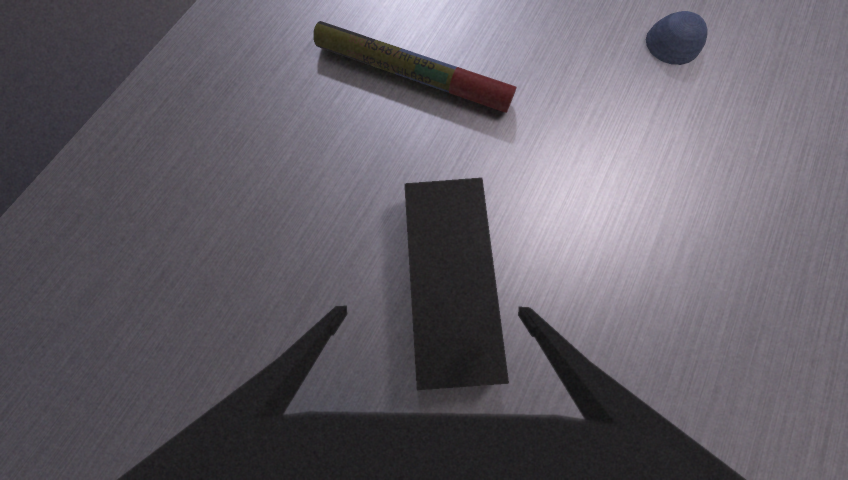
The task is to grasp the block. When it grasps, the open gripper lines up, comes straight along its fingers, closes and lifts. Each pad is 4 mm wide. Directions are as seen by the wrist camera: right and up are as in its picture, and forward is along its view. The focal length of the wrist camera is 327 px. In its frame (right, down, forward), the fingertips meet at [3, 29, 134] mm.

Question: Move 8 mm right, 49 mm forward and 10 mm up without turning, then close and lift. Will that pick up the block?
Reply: Yes.

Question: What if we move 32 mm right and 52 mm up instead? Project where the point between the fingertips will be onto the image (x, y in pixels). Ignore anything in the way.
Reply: [511, 184]

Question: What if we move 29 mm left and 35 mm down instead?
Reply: [361, 396]

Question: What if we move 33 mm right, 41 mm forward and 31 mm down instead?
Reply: [492, 352]

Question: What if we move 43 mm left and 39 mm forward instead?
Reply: [348, 294]
